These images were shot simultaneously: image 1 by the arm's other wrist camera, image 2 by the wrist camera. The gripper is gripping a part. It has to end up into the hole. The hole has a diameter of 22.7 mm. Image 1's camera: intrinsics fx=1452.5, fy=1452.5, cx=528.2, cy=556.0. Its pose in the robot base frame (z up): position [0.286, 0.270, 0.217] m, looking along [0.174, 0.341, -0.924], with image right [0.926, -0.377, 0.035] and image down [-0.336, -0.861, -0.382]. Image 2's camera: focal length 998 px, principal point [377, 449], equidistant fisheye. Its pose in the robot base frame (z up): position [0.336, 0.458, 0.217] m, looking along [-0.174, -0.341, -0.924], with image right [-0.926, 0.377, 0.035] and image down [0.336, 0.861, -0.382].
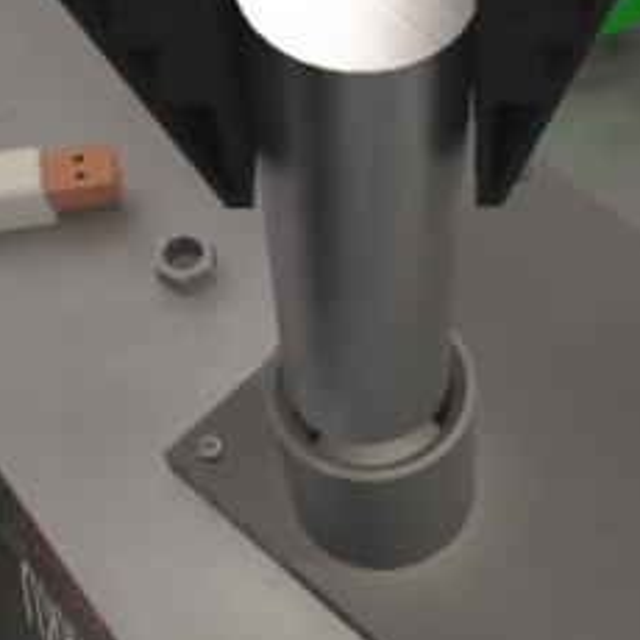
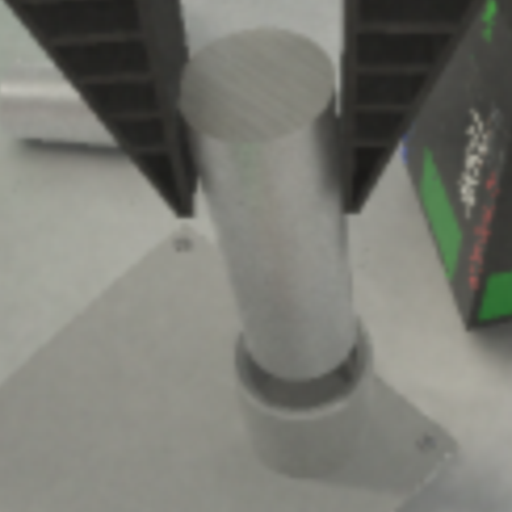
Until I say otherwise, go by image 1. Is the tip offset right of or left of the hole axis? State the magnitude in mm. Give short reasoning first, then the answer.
Tip at [366, 371], hole at [371, 385]
Gap along the axis ≈ 6.7 mm
Pushed straight in, it lands at [369, 396]
Its miss has a component of 2.5 px left
Scale that way ≈ 7.25 px/mm
Offset = 2.5 / 7.25 = 0.3 mm
Answer: left, 0.3 mm
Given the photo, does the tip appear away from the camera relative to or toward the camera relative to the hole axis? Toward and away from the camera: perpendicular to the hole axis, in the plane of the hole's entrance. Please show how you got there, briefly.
Image 1: tip at [366, 371], hole at [371, 385]
Image 2: tip at [300, 330], hole at [300, 353]
Let g be the gap along the axis, d the offset away from image 1's camera, and s the offset to the right in image 1
s ≈ -0.3 mm
In image 1 it looks 1.8 mm out along the axis: 0.49 g + 0.87 d = 1.8
In image 2 it looks 4.6 mm out along the axis: 0.47 g - 0.88 d - 0.05 s = 4.6
Solving: g = 6.6 mm, d = -1.7 mm
Answer: toward
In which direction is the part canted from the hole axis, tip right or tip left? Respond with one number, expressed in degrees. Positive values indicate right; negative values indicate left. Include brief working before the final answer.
Tip at [366, 371]
50 mm back along its center line: [361, 126]
If it were straight, that would be at [333, 128]
The difference has a component of 27.8 px right
At about 9.8 px/mm, that's 27.8 / 9.8 = 2.8 mm
Its rear end leans asin(2.8 / 50) = 3° that way, so its tip points left
Answer: -3
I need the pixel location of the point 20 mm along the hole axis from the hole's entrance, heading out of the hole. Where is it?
[360, 307]
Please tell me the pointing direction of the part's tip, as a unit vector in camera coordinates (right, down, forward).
[-0.09, 0.39, 0.92]
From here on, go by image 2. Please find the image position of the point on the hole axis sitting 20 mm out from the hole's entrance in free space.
[297, 302]
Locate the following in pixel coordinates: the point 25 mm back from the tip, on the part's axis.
[287, 261]
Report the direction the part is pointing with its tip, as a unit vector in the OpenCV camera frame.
[0.02, 0.38, 0.93]
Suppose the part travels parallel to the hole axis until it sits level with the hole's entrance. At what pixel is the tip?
[301, 346]
